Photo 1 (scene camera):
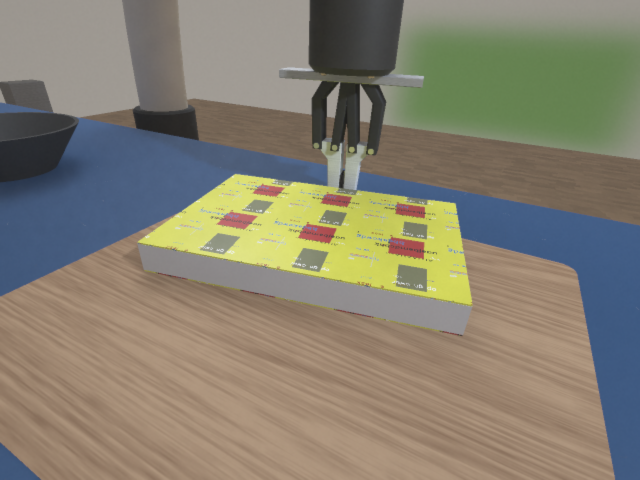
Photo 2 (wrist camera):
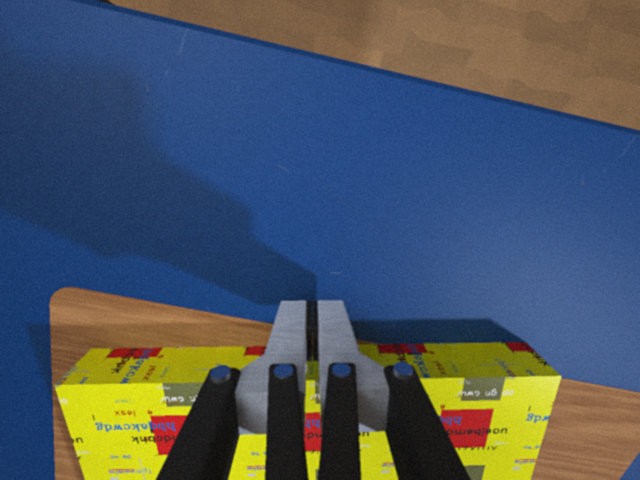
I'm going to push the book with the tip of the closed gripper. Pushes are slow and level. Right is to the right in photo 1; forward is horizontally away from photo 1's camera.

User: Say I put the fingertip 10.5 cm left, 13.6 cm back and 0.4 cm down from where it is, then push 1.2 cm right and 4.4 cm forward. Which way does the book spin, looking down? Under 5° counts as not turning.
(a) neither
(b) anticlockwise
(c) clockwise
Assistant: c
